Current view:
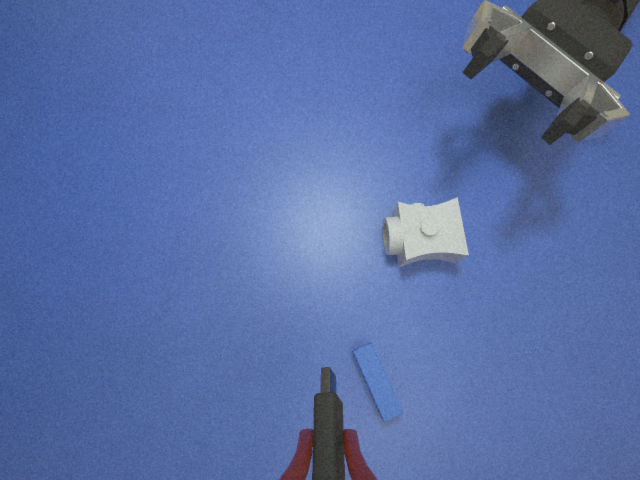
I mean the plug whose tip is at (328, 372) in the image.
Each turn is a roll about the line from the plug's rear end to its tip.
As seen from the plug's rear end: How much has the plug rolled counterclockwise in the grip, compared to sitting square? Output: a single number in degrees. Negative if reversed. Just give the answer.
+15

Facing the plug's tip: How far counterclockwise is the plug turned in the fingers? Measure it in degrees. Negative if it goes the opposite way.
-15

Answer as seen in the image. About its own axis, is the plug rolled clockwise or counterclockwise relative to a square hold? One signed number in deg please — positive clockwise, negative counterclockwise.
-15

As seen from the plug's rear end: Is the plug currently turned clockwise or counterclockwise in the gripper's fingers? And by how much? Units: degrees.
15° counterclockwise
